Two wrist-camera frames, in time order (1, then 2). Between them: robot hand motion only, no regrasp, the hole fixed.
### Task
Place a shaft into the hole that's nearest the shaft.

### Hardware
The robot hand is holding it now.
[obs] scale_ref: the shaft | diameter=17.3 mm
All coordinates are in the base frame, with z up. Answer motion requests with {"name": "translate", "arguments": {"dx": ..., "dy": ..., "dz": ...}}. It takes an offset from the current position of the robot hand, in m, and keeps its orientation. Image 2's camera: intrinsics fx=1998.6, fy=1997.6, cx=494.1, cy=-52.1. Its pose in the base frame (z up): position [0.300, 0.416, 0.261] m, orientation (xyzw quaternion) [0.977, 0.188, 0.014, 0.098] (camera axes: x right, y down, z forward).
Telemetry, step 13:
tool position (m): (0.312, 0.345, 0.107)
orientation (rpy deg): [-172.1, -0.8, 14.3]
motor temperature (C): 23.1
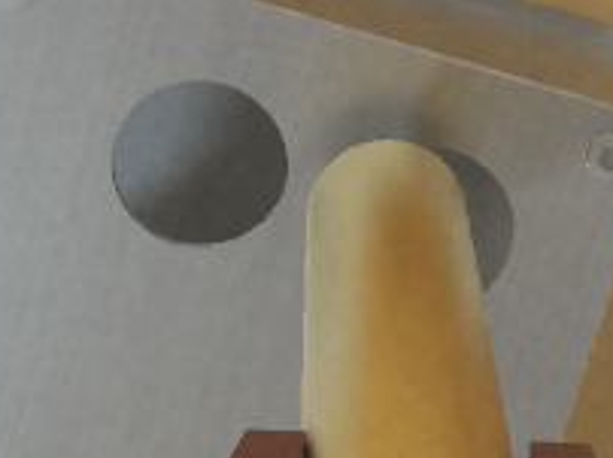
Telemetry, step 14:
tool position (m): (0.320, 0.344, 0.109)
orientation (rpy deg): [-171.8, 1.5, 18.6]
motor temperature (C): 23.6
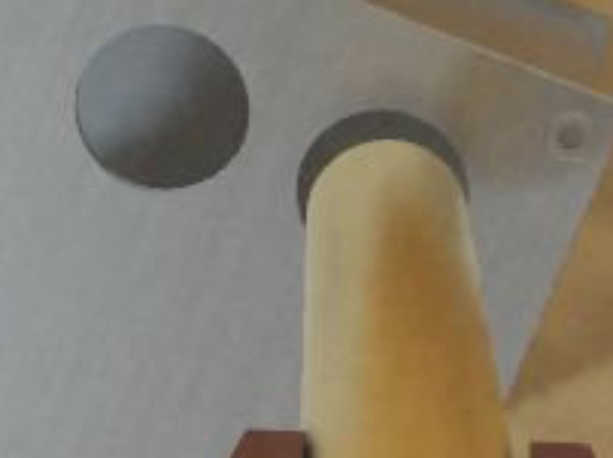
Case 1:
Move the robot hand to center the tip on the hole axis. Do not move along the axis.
{"name": "translate", "arguments": {"dx": -0.001, "dy": -0.002, "dz": 0.000}}
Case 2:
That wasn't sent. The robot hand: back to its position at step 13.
{"name": "translate", "arguments": {"dx": -0.008, "dy": 0.001, "dz": -0.002}}
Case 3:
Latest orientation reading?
[-171.8, 1.5, 18.6]
